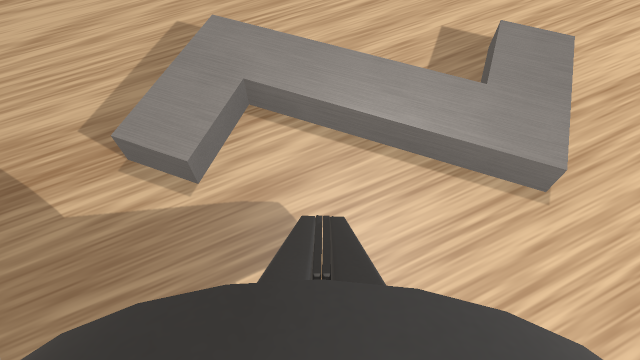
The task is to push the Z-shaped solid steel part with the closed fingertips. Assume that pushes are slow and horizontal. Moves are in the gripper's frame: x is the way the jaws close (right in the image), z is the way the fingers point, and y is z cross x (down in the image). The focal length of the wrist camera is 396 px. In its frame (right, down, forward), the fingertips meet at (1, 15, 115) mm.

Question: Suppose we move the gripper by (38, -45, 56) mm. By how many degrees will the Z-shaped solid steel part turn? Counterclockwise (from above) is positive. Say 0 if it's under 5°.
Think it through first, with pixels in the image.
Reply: The push goes from (322, 232) to (423, 64).
In the image, it goes mostly up.
The center of mass is at (362, 94). Projected to the push's height, it's at (363, 90).
The push's line passes right of the center of mass.
Pushing up, right of the center of mass, turns it counterclockwise.
Answer: 23
